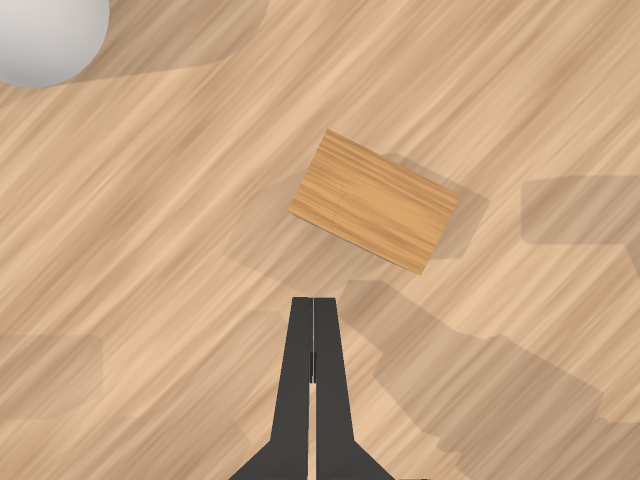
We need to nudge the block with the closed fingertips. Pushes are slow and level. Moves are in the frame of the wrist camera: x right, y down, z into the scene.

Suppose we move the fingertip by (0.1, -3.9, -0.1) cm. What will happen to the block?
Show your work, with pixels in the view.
The push goes from (313, 313) to (315, 208).
In the view, it goes mostly up.
The center of mass is at (363, 207).
The push's line passes left of the center of mass.
Pushing up, left of the center of mass, turns it clockwise.
Answer: It slides, and turns clockwise by about 30° (seen from above).

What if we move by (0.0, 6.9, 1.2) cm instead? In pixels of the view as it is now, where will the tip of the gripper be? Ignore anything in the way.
(314, 471)
